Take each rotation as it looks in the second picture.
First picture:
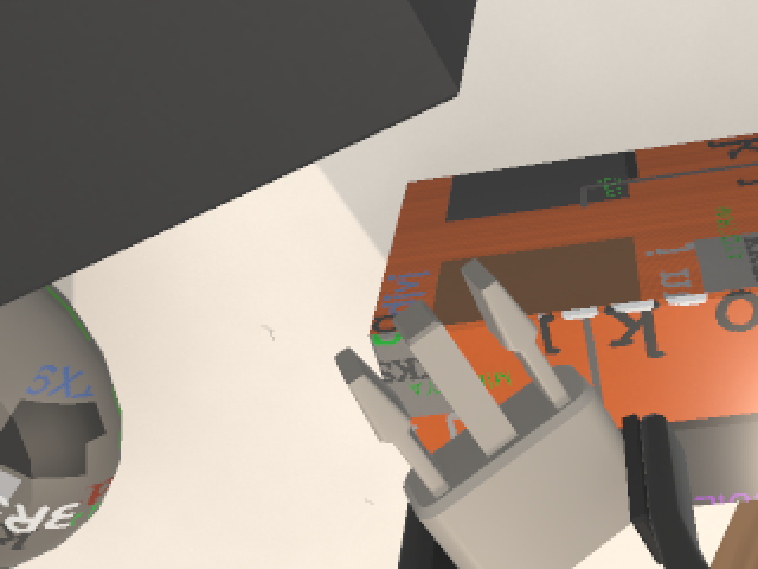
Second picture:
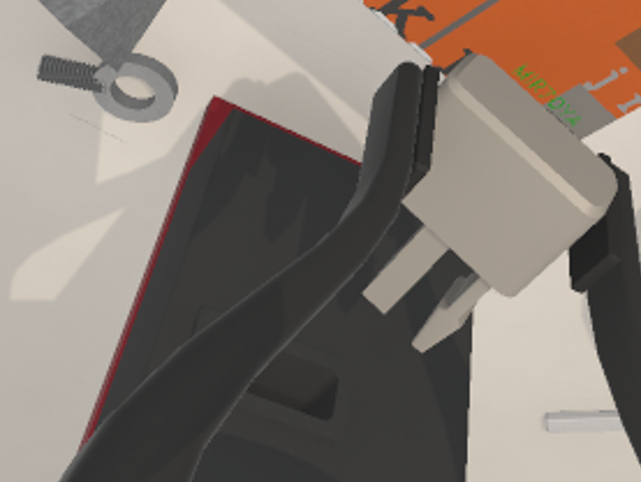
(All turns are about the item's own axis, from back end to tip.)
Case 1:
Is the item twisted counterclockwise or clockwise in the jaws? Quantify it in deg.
Clockwise, 26°
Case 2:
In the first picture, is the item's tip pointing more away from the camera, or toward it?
Toward
